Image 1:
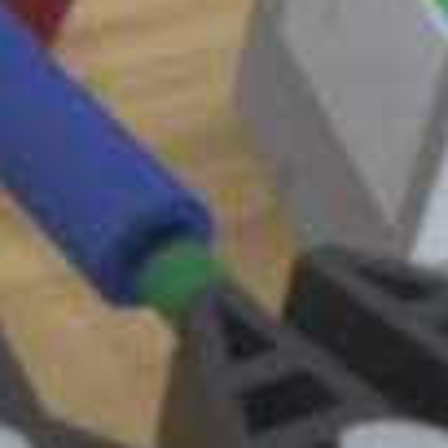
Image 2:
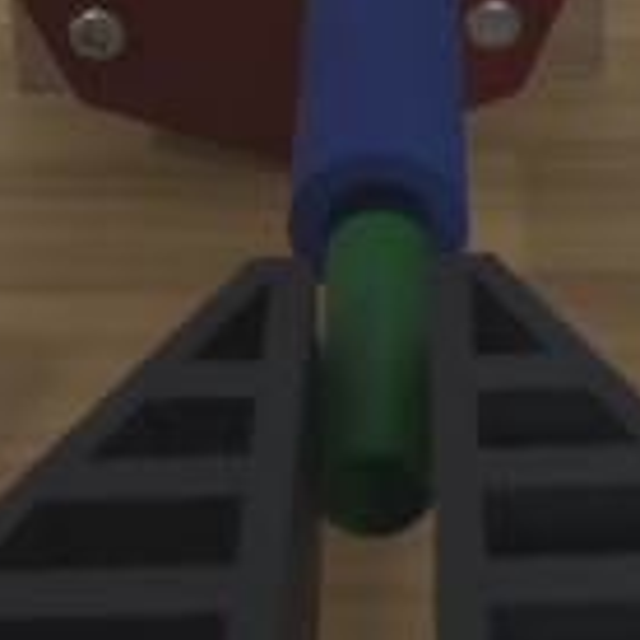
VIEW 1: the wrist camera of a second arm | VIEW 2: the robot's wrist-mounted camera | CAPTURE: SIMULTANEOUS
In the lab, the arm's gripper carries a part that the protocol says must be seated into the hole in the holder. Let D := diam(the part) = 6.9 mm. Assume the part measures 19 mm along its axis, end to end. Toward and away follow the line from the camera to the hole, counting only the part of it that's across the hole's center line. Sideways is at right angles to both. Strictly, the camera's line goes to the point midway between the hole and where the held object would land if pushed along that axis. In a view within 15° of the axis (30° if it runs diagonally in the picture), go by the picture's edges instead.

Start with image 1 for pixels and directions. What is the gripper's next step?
It's lined up and straight, so push it straight in.
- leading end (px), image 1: [172, 272]
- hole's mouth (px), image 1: [156, 255]
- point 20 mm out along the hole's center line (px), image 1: [298, 404]
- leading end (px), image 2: [378, 253]
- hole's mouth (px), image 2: [378, 227]
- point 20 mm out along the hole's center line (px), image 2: [373, 474]
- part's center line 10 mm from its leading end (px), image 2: [375, 372]
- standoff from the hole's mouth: 2.5 mm
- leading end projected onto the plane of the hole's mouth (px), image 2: [378, 227]
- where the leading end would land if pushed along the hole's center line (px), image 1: [156, 255]
